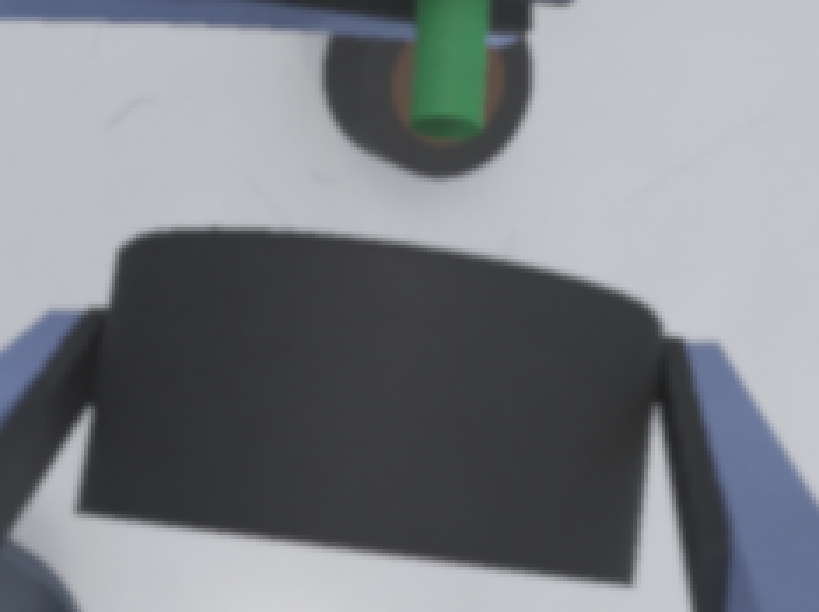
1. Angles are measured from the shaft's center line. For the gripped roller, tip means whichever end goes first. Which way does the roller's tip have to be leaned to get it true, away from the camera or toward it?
Away

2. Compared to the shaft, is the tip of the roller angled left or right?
Right.

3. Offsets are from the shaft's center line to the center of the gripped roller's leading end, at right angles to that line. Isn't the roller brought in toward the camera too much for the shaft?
Yes

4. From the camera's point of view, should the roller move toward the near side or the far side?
Toward the far side.

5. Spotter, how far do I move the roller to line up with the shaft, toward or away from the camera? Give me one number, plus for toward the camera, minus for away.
-5.5 mm

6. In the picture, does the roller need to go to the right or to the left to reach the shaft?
It needs to go to the right.
